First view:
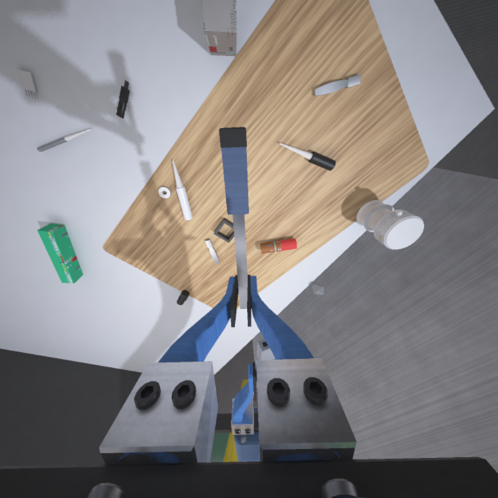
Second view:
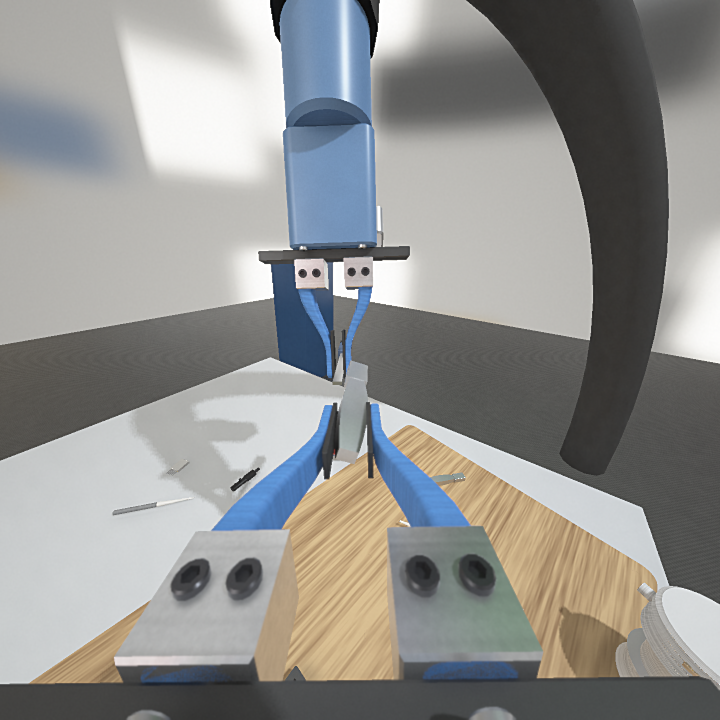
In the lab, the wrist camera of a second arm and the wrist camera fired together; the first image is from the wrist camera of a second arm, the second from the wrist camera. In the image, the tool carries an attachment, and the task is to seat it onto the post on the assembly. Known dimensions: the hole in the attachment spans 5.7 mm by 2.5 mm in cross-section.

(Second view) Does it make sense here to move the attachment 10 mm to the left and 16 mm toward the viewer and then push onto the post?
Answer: No. That move goes the wrong way. Swing the attachment's back end 8 deg toward the viewer, pivoting on its leading end. Turn it 20 deg anticlockwise, as seen from its back end. Move the attachment 10 mm to the left and 16 mm away from the viewer. Then slide it straight on.
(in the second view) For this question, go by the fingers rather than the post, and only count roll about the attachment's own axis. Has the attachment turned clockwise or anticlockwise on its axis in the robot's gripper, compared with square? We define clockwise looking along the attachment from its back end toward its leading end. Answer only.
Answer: Clockwise
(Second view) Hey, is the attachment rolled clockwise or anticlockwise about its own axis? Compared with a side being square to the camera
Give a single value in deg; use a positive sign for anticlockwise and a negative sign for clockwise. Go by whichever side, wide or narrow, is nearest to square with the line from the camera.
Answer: -11
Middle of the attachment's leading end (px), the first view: (267, 343)
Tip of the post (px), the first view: (244, 307)
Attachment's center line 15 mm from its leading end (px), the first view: (265, 356)
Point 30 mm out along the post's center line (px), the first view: (246, 340)
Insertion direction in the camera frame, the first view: [-0.04, -0.90, -0.43]
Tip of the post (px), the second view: (337, 383)
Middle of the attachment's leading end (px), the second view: (357, 367)
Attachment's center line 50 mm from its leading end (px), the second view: (349, 436)
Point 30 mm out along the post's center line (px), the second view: (331, 408)
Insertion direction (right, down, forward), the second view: [0.00, -0.27, 0.96]
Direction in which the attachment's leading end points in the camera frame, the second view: [0.04, -0.40, 0.92]
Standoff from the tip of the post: 13 mm
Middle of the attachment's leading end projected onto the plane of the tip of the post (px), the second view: (357, 360)
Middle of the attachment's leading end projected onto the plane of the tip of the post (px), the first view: (267, 326)
